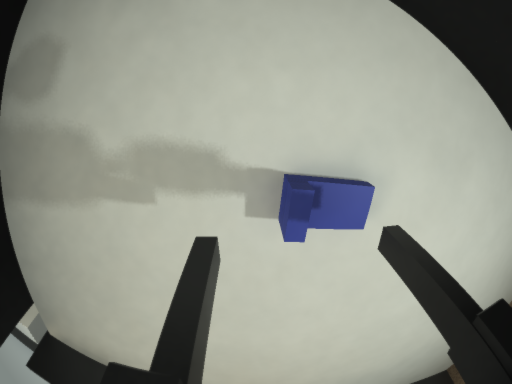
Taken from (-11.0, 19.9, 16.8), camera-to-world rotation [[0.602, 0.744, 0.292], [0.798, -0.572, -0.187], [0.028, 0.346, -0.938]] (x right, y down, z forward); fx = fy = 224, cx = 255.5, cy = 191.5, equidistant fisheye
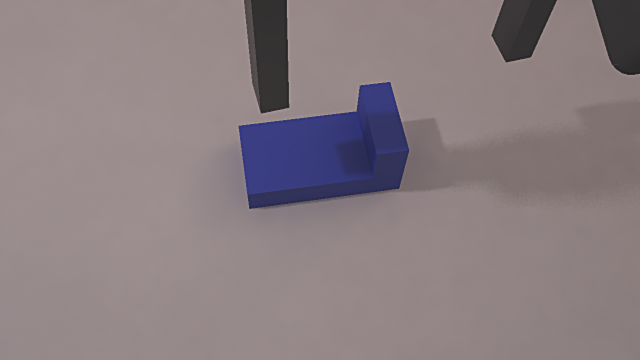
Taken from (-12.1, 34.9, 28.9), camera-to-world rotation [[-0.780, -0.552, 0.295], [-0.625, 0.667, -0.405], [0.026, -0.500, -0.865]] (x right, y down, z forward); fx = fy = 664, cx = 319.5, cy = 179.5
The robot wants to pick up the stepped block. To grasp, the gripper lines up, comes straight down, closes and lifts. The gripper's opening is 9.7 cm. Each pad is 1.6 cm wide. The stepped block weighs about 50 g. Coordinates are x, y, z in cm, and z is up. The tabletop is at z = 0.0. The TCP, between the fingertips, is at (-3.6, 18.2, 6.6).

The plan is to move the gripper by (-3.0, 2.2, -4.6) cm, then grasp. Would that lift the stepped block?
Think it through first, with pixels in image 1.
Open fingertips: (223, 163) and (357, 161)
Their height above the table: 2.0 cm
Way in: clear.
Between the pads: nothing. They close 0.6 cm to the side of it.
Answer: No
